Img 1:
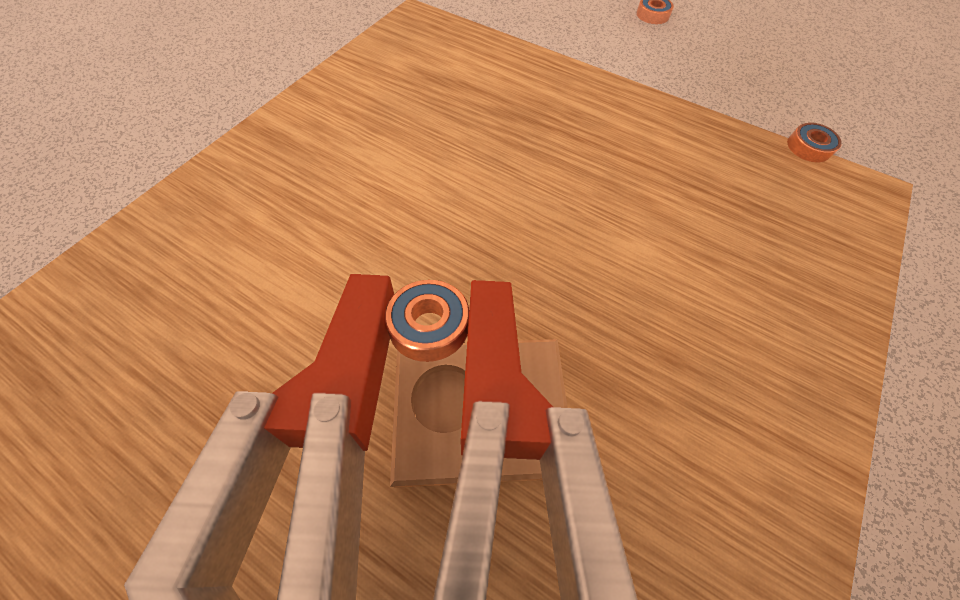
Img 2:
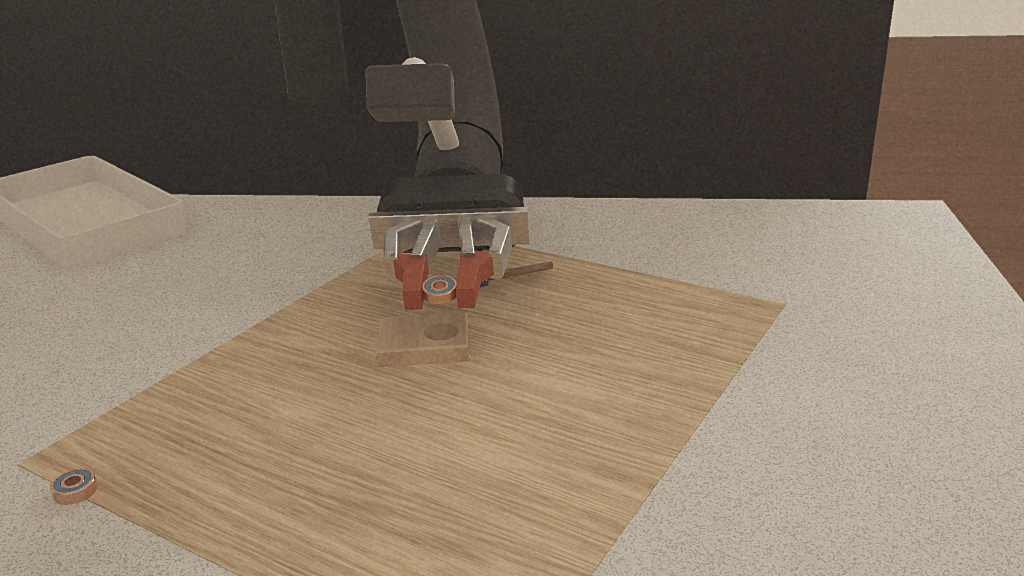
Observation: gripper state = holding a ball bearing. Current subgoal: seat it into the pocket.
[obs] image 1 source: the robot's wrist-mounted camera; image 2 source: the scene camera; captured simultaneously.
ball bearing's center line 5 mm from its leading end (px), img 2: (439, 286)
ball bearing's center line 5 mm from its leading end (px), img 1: (427, 314)
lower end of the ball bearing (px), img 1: (429, 325)
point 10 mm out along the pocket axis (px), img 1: (442, 388)
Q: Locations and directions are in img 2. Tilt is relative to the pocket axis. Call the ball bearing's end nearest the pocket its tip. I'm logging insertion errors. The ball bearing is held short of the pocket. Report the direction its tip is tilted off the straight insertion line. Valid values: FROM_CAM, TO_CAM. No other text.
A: FROM_CAM
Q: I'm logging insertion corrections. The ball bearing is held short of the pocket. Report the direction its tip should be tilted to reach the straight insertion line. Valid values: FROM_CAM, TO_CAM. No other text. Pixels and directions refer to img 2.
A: TO_CAM
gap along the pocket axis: 30 mm
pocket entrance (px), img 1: (445, 397)
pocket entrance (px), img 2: (441, 331)
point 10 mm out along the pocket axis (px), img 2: (439, 316)
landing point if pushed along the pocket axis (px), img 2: (444, 340)
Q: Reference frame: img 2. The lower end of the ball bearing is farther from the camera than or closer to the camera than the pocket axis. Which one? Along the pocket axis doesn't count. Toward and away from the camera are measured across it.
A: closer
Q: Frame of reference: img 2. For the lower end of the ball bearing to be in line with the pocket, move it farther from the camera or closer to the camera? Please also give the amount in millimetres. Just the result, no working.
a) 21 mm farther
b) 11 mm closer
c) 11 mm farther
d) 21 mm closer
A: c
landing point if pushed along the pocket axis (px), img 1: (438, 363)
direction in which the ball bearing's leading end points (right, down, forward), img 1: [-0.03, 0.58, 0.81]
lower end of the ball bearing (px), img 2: (440, 293)
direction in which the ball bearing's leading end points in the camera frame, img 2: [0.06, 0.82, 0.57]
